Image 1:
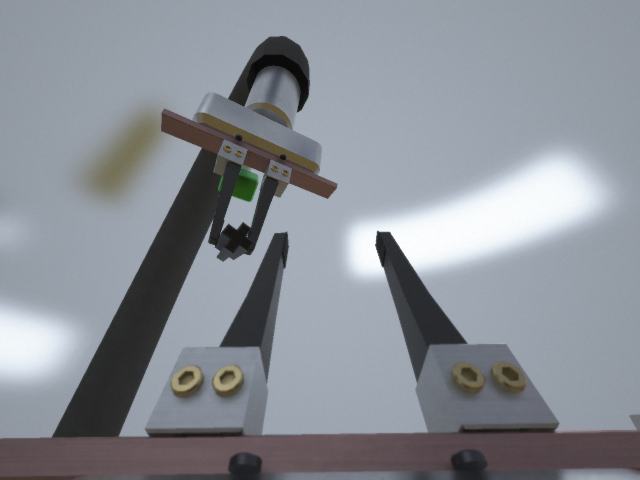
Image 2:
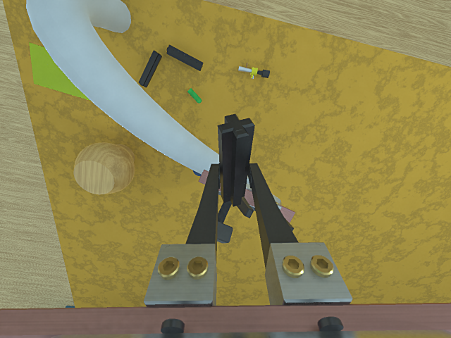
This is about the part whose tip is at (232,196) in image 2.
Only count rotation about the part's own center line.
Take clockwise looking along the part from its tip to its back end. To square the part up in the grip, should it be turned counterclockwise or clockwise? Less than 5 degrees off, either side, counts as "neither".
Counterclockwise
